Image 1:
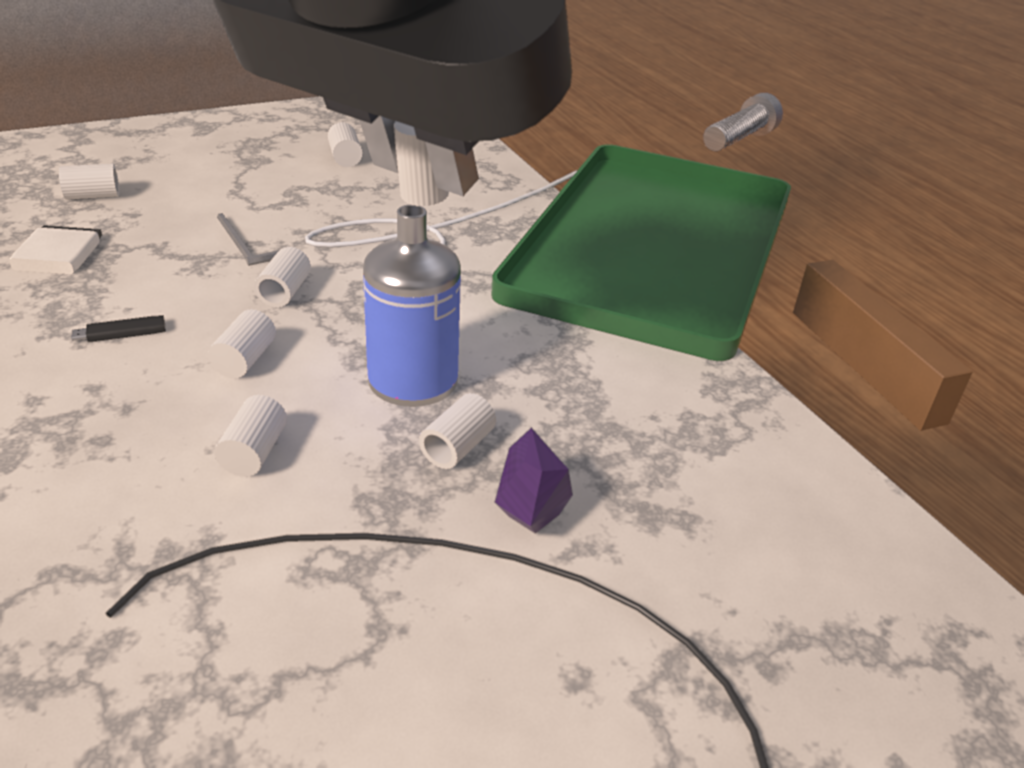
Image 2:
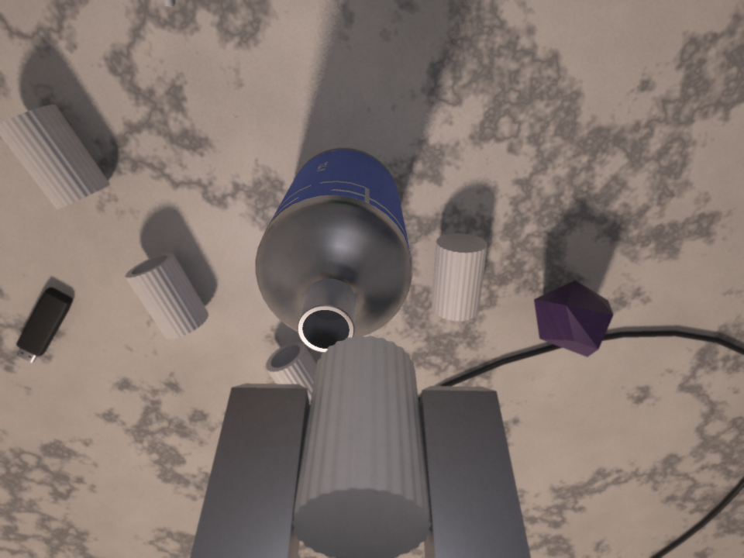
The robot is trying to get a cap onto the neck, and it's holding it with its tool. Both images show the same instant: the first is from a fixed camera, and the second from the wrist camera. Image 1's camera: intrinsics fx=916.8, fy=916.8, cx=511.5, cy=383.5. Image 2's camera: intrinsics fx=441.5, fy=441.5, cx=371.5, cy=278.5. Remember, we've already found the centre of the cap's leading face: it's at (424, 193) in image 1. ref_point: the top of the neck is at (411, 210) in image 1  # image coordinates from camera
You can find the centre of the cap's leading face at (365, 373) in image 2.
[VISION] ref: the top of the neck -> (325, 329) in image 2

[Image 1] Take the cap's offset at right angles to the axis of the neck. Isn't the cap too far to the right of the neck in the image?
Yes

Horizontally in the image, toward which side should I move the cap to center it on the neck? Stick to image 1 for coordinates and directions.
The left.

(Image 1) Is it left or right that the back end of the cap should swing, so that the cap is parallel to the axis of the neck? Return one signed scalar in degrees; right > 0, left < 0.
4

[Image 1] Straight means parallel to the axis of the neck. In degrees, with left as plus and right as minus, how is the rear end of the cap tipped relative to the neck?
+4°

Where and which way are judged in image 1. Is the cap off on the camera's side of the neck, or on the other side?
the camera's side

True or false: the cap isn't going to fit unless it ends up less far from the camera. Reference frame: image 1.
False

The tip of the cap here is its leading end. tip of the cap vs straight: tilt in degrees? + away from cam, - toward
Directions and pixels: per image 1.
+4°

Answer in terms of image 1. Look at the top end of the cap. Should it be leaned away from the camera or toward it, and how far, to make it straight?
Away from the camera, 4 degrees
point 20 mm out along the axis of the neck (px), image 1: (411, 167)
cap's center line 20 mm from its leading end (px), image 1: (421, 149)
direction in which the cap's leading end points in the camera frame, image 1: [0.00, 0.75, 0.66]
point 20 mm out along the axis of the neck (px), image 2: (316, 391)
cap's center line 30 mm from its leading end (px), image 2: (361, 521)
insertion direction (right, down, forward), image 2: [-0.01, -0.47, 0.88]
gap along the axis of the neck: 12 mm
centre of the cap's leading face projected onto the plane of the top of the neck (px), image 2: (365, 339)
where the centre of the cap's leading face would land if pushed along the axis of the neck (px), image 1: (424, 219)

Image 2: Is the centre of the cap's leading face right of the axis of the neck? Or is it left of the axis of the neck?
right

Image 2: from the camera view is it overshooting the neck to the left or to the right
to the right
